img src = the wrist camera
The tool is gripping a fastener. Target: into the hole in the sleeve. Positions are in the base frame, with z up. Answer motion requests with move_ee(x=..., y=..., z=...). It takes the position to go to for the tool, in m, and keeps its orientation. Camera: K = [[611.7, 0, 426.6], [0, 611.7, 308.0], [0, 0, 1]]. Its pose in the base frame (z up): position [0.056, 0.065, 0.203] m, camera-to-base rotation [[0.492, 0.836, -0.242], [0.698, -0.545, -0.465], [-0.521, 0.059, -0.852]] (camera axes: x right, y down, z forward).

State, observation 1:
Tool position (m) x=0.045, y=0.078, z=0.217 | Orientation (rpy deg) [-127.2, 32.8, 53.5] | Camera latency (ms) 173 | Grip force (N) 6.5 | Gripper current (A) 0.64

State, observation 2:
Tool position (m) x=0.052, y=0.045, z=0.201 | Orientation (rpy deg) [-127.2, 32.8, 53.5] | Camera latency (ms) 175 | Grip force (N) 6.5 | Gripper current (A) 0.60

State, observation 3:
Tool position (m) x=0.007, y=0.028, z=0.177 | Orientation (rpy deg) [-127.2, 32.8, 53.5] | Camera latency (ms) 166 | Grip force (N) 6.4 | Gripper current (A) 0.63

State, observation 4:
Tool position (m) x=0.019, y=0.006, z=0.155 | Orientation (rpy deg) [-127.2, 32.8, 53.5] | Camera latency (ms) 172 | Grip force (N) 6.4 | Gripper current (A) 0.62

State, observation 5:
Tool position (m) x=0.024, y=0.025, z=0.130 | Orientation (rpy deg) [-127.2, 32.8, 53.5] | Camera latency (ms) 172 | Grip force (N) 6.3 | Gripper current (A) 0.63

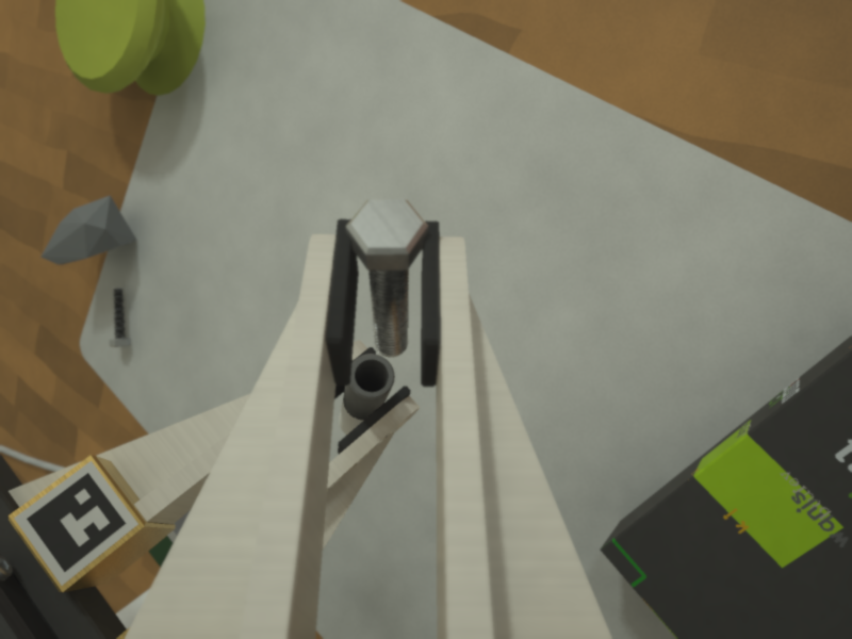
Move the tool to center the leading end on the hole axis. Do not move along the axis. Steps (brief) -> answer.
Now at x=0.024, y=0.025, z=0.130
Move by x=0.000, y=-0.002, z=0.002
x: 0.024 + 0.000 = 0.024
y: 0.025 - 0.002 = 0.023
z: 0.130 + 0.002 = 0.132
Answer: move_ee(x=0.024, y=0.023, z=0.132)
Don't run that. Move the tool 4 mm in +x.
move_ee(x=0.028, y=0.025, z=0.130)
